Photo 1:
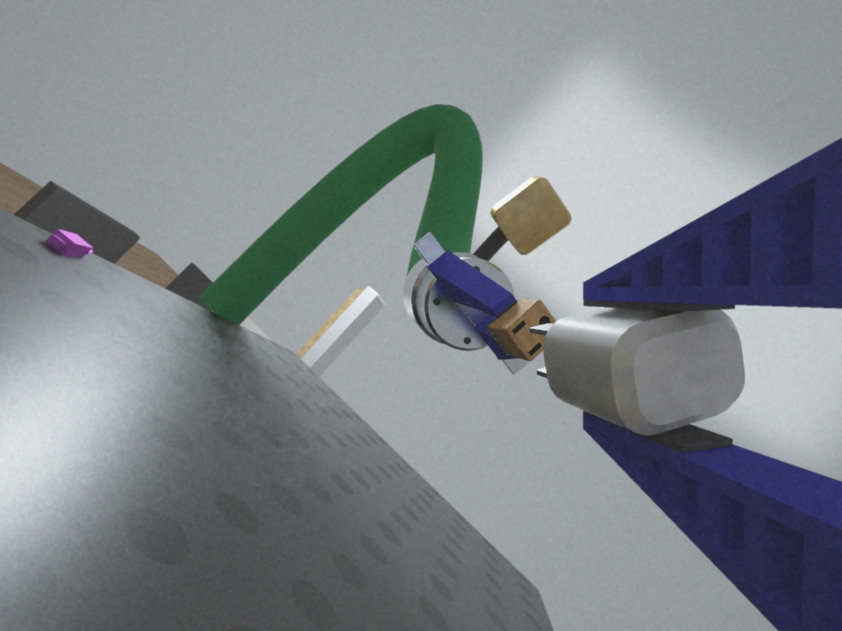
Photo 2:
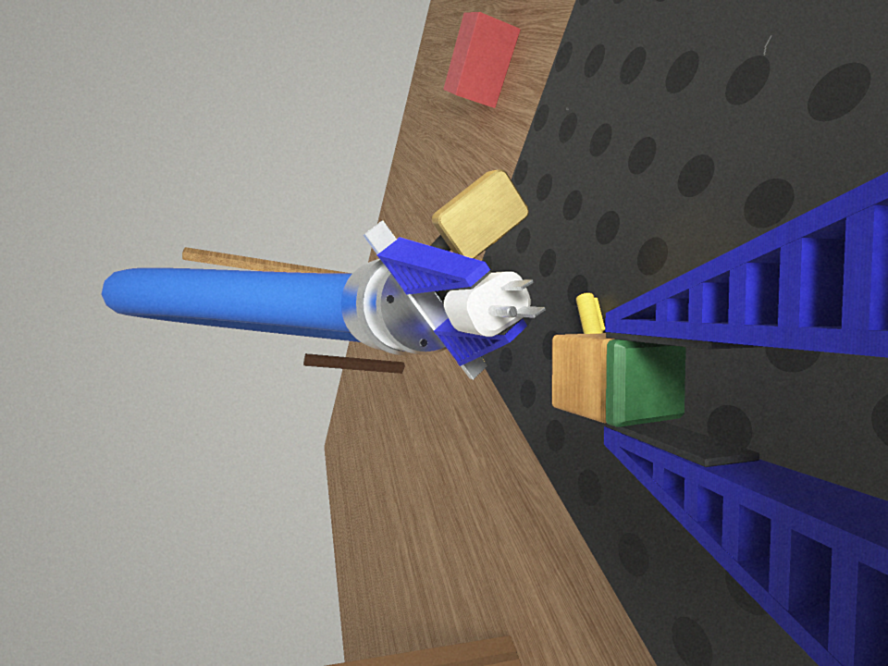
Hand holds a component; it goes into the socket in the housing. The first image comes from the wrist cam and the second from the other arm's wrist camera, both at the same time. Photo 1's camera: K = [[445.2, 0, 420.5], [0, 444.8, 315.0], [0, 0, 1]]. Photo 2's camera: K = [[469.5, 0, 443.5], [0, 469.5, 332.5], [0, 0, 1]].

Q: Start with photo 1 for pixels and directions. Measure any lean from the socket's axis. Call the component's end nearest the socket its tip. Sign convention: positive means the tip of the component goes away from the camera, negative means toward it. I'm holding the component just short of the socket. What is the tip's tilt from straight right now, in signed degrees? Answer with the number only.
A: 2

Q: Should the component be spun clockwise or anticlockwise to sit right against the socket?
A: anticlockwise

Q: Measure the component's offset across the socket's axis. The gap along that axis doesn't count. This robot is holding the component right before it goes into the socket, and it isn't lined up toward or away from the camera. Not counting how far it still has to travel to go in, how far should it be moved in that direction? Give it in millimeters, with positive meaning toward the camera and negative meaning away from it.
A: -26.0 mm

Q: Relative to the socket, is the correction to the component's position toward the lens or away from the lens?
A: Away from the lens
